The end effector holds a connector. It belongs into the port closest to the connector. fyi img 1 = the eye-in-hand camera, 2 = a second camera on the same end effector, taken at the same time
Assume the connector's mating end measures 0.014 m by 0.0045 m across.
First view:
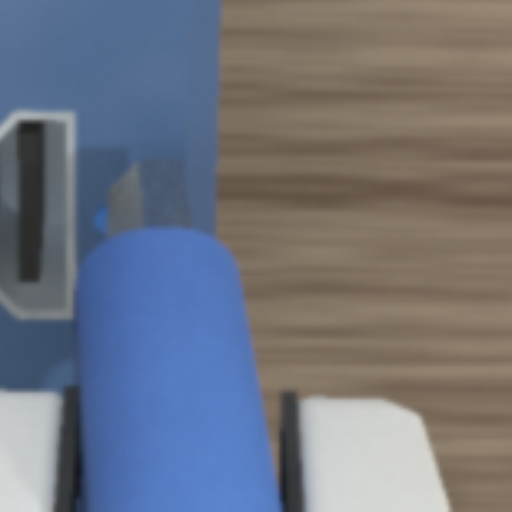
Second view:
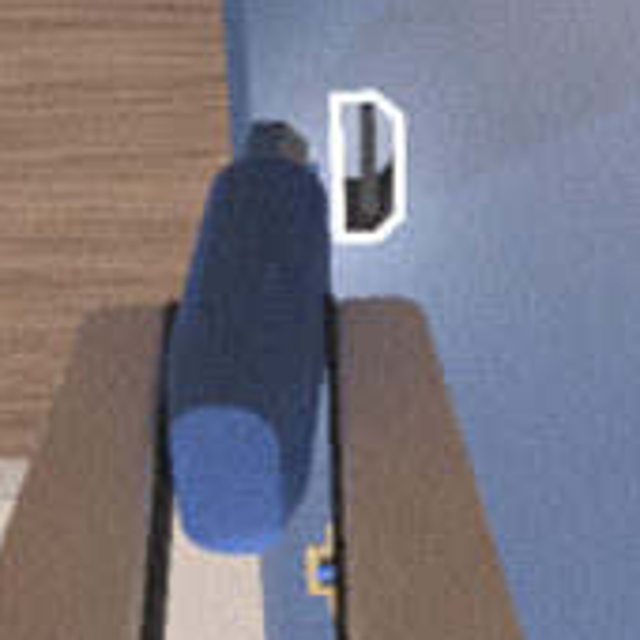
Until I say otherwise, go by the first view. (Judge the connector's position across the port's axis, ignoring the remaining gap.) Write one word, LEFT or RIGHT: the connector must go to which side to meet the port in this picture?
LEFT
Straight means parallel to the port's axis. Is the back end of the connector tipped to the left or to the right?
right
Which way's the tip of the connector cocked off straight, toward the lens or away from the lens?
Toward
